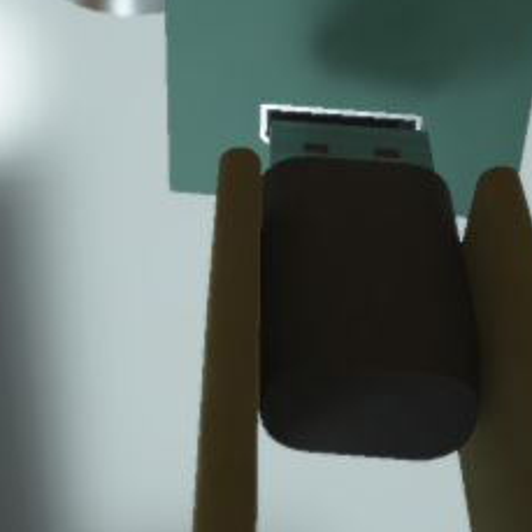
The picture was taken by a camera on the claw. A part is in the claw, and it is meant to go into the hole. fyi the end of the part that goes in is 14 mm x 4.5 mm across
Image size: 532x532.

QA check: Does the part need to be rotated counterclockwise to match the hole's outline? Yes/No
Yes
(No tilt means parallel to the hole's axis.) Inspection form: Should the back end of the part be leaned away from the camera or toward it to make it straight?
The back end should be leaned 3° toward the camera.
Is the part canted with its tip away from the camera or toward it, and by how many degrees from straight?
Tip toward the camera, 3°
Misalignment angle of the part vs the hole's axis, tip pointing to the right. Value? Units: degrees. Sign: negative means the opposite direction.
-7
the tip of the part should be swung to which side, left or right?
right
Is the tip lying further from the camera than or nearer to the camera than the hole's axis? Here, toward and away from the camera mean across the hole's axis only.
nearer
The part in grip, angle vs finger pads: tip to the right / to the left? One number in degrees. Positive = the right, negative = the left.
0
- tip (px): (345, 144)
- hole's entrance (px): (338, 136)
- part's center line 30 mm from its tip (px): (365, 378)
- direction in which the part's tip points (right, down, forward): [0.07, -0.63, 0.77]
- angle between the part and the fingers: 0°
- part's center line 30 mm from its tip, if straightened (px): (314, 358)
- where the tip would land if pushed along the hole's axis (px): (351, 104)
